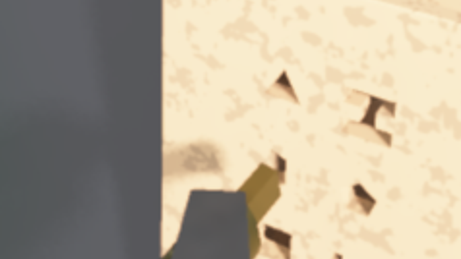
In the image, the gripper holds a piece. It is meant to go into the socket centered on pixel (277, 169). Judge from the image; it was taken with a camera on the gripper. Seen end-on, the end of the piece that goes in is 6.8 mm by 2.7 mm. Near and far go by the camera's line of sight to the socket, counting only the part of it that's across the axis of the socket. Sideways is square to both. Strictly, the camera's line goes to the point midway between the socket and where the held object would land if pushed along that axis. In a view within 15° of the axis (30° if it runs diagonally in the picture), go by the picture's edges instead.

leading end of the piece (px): [272, 180]
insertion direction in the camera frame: [0.46, -0.33, 0.82]
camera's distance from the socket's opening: 15.8 cm
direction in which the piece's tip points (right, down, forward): [0.50, -0.38, 0.78]
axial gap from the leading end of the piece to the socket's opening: 12.0 mm
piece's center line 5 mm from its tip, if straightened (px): [257, 199]
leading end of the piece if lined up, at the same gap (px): [243, 210]

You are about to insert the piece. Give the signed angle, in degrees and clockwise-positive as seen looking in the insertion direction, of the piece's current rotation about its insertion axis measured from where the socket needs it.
-11°

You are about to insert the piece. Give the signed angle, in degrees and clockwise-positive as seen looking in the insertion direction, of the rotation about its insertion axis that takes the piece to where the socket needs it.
+11°

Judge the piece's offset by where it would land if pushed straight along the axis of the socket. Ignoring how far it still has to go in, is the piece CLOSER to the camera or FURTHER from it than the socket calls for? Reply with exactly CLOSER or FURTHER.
CLOSER

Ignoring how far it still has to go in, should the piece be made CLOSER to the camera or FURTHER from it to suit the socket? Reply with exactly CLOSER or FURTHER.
FURTHER

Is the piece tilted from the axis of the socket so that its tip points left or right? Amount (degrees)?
0°

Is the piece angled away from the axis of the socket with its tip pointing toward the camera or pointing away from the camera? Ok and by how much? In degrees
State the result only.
4° toward
